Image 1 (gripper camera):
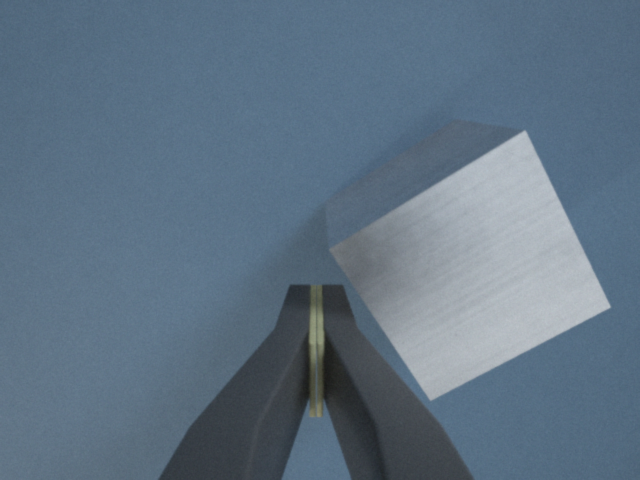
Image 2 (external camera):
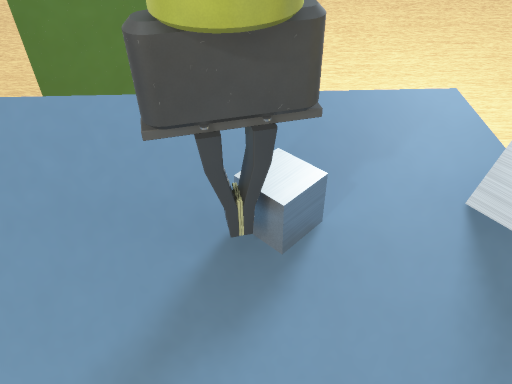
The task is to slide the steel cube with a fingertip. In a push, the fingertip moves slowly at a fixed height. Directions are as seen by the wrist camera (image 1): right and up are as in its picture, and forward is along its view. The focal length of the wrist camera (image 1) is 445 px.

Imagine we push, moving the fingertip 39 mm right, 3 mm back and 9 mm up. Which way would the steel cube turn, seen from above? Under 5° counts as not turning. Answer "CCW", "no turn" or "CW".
CCW

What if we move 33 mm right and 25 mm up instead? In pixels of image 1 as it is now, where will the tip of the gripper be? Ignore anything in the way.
[433, 225]

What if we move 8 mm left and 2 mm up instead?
[287, 310]

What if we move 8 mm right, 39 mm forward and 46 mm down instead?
[337, 421]

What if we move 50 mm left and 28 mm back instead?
[88, 336]

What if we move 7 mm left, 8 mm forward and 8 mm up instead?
[294, 283]
